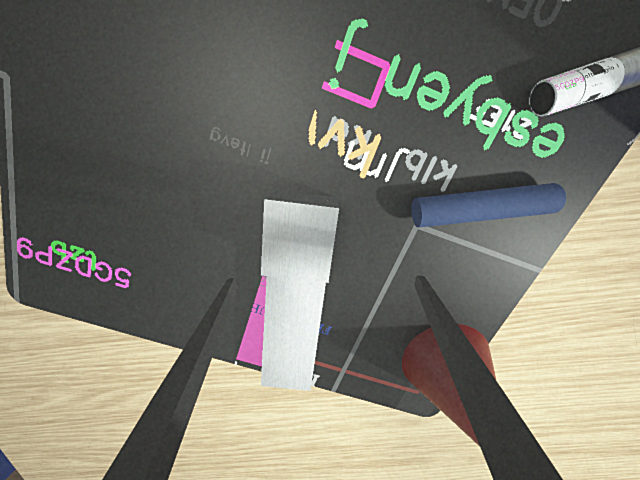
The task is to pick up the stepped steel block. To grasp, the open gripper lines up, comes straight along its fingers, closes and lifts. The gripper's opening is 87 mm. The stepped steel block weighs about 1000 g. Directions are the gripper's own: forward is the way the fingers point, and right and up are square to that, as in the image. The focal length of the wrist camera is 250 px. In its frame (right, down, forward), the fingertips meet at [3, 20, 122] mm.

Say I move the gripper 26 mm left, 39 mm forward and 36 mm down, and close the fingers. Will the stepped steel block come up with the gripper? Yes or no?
Yes

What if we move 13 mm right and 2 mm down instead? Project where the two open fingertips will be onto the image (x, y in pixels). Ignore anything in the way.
[263, 284] and [441, 282]

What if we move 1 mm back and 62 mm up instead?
[197, 152] and [450, 146]

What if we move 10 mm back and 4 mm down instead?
[232, 303] and [420, 300]

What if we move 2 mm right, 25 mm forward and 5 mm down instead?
[253, 257] and [403, 255]

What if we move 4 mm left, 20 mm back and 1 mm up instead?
[212, 315] and [420, 312]

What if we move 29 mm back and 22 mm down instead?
[227, 365] and [427, 364]

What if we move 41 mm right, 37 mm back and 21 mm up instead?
[319, 314] and [598, 310]

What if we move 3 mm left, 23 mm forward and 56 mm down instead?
[259, 318] and [385, 317]
